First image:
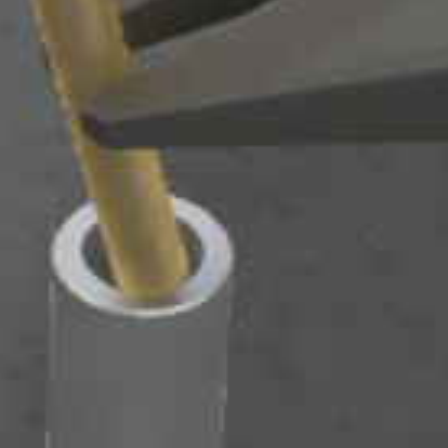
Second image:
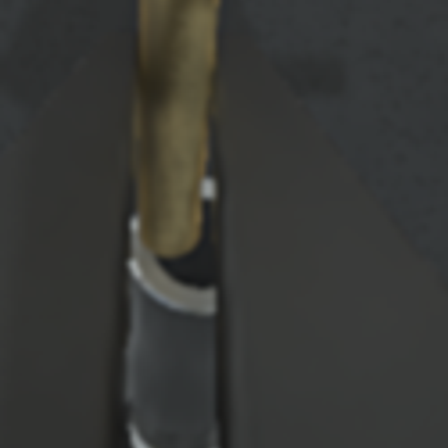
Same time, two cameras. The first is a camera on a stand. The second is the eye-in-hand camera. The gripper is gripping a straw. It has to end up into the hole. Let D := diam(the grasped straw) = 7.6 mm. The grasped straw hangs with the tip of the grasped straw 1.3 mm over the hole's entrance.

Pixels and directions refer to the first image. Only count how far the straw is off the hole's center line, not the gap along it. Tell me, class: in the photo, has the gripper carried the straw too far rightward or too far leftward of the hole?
It has carried it too far rightward.

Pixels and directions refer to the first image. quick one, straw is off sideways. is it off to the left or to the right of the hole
to the right

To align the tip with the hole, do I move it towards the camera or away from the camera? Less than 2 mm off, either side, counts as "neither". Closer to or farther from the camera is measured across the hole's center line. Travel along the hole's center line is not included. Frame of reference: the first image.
Away

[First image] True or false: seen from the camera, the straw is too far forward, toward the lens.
True

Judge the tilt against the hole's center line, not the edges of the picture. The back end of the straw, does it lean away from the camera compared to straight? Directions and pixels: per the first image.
No

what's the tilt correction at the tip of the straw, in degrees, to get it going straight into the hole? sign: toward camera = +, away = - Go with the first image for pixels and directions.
+5°

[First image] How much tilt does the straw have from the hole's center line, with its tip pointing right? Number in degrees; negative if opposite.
+13

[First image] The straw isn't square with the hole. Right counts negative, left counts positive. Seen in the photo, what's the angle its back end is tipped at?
13°

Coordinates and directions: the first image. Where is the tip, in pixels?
[151, 270]

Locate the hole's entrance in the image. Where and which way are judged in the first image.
[142, 250]

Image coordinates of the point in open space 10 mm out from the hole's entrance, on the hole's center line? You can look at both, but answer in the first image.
[146, 179]

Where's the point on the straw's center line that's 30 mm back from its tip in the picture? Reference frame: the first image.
[93, 72]

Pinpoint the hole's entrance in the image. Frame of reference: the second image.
[203, 242]

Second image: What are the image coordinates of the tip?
[168, 231]

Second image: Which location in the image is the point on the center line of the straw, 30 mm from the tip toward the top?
[176, 61]

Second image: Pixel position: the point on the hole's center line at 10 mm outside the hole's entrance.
[206, 211]

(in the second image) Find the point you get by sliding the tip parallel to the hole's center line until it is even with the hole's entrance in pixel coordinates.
[168, 235]

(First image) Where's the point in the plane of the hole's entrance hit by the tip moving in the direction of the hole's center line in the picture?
[151, 280]

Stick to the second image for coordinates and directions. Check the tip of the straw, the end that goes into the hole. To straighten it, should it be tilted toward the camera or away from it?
Away from it
